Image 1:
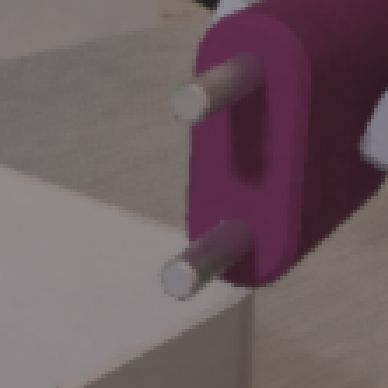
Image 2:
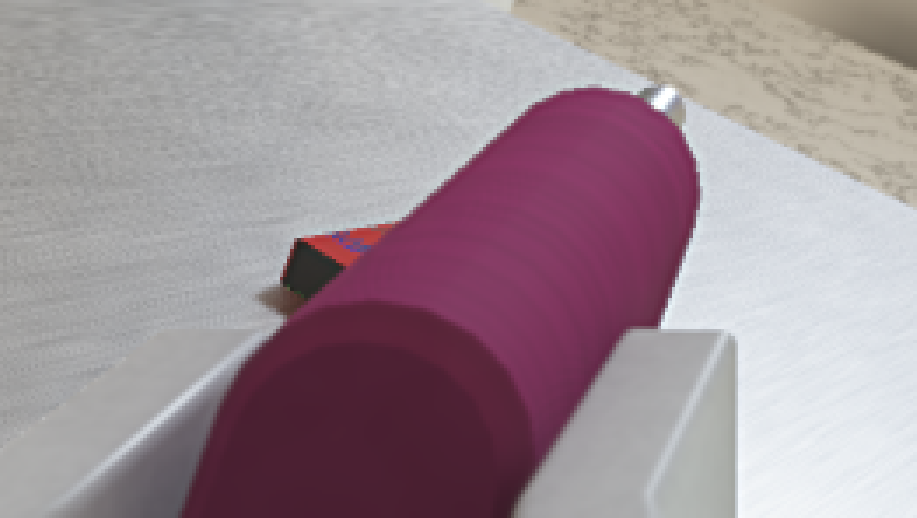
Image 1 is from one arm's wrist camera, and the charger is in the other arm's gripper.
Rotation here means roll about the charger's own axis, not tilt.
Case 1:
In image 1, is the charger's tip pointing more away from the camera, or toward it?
toward
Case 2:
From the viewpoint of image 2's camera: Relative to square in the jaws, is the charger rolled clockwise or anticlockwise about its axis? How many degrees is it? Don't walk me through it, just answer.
19 degrees clockwise
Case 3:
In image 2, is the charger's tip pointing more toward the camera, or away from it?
away
